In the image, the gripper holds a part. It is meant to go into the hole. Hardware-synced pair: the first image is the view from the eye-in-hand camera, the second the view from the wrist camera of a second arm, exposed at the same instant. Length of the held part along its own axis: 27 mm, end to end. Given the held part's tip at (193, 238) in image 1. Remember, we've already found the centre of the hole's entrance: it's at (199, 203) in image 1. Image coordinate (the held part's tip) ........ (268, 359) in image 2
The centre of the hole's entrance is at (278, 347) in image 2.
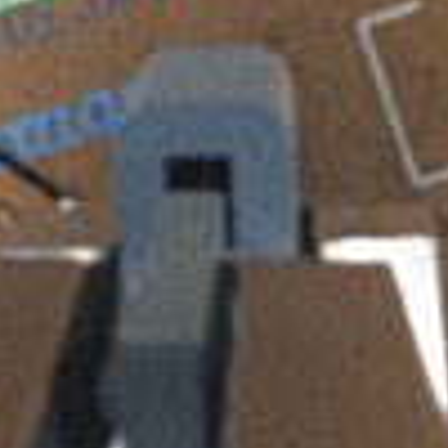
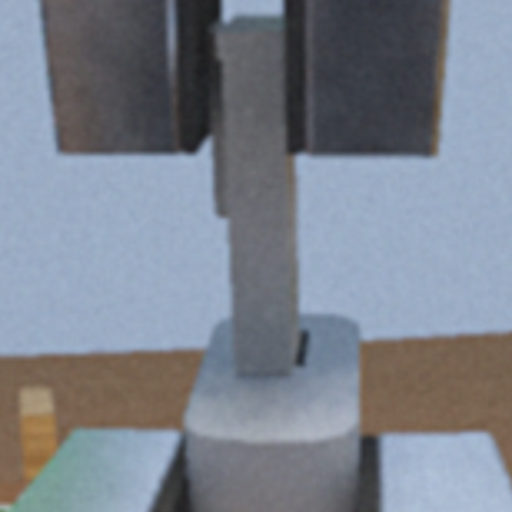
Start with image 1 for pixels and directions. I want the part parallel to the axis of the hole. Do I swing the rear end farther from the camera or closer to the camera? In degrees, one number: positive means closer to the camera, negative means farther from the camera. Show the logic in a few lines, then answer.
Tip at (193, 238)
20 mm back along its center line: (174, 356)
If it were straight, that would be at (174, 356)
The difference has a component of 0.0 px closer to the camera
At about 14.87 px/mm, that's 0.0 / 14.87 = 0.0 mm
Its rear end leans asin(0.0 / 20) = 0° that way
Answer: 0

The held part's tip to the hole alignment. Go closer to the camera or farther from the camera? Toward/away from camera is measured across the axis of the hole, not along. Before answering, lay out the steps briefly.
Image 1: tip at (193, 238), hole at (199, 203)
Image 2: tip at (268, 359), hole at (278, 347)
Let g be the gap along the axis, d the offset away from image 1's camera, and s the offset to the right in image 1
s ≈ 0.0 mm
In image 1 it looks 2.5 mm out along the axis: 0.34 g + 0.94 d = 2.5
In image 2 it looks -0.9 mm out along the axis: 0.91 g - 0.39 d - 0.12 s = -0.9
Solving: g = 0.1 mm, d = 2.6 mm
Answer: Closer

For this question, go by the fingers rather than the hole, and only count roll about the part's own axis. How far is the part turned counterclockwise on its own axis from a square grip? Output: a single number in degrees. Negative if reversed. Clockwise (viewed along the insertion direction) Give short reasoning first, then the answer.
Across its tip, its midline runs from (162, 237) to (224, 238)
Square in the fingers, that would run from (162, 237) to (224, 238)
So it's rolled about 0°
Answer: 0

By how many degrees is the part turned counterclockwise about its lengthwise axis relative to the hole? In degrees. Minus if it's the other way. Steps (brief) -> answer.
Across its tip, its midline runs from (162, 237) to (224, 238)
Matched to the hole, that would run from (162, 238) to (224, 237)
So it's rolled about 2° clockwise
Answer: -2
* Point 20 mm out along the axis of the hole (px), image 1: (181, 316)
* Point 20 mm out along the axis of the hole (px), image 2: (271, 112)
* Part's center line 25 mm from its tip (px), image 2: (259, 53)
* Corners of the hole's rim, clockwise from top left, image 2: (253, 330), (310, 330), (305, 366), (244, 366)
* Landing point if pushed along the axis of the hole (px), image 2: (268, 360)
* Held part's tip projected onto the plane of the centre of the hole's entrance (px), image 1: (193, 237)

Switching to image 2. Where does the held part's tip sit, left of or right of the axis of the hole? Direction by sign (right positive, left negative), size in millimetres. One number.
-0.8

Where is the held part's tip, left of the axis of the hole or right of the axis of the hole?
Left
